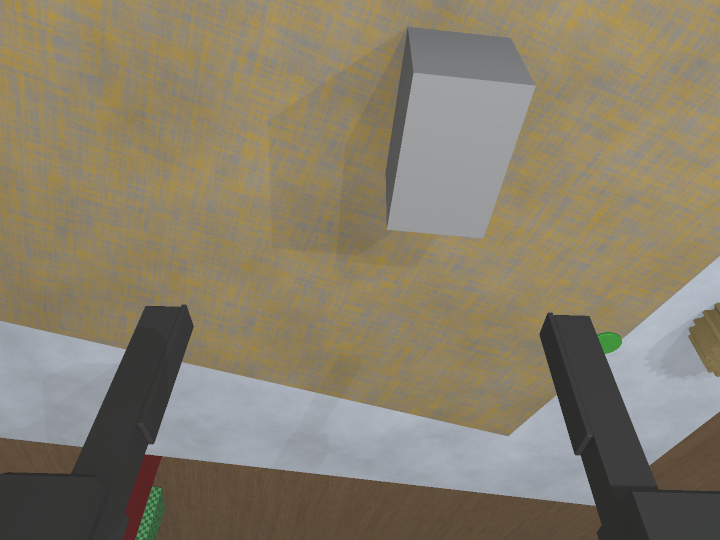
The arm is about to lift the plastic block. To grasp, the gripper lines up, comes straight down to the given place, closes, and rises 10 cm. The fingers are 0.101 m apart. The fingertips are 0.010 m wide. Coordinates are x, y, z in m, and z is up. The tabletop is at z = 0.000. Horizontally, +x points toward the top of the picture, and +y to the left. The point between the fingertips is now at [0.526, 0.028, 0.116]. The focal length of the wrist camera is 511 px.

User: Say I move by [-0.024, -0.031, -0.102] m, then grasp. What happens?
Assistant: It's held firmly, and lifts cleanly.

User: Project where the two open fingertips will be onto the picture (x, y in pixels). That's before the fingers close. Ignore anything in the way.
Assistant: [326, 185] and [545, 190]

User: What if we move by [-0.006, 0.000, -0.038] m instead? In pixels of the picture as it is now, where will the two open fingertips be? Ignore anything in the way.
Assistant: [223, 245] and [513, 251]

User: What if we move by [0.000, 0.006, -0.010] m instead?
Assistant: [180, 289] and [515, 296]

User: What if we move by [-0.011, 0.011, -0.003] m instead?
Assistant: [167, 331] and [496, 338]

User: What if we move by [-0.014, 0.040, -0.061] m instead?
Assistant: [139, 220] and [394, 225]

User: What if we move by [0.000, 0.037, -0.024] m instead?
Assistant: [96, 256] and [408, 263]

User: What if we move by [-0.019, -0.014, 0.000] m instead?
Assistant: [248, 355] and [573, 363]

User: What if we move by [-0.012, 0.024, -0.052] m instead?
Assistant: [172, 231] and [438, 236]

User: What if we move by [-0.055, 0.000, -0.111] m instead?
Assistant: [271, 224] and [466, 227]
